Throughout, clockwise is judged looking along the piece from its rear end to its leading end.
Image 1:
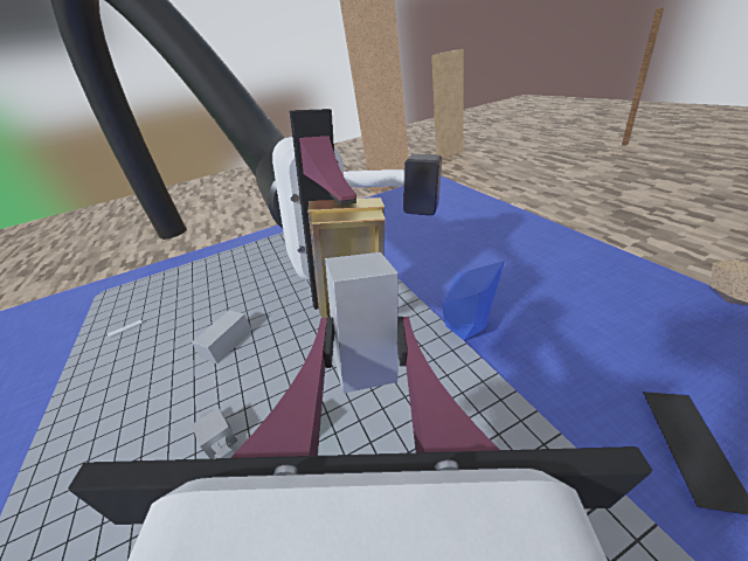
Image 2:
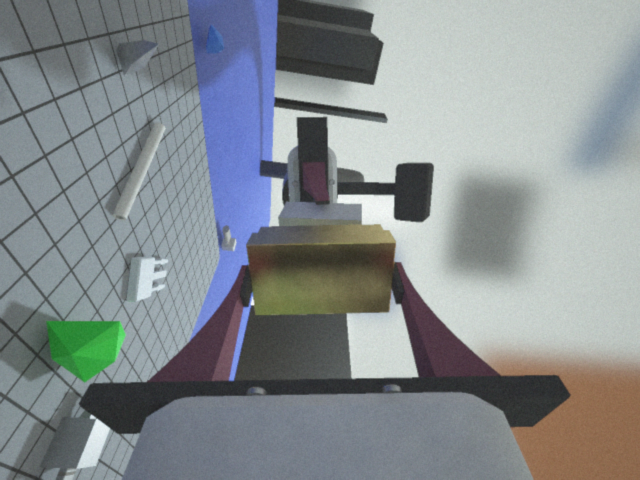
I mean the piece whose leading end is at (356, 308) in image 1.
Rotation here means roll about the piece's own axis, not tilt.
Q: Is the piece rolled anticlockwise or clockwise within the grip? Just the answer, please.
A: Anticlockwise
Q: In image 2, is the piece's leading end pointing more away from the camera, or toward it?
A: Toward
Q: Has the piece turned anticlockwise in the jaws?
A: Yes
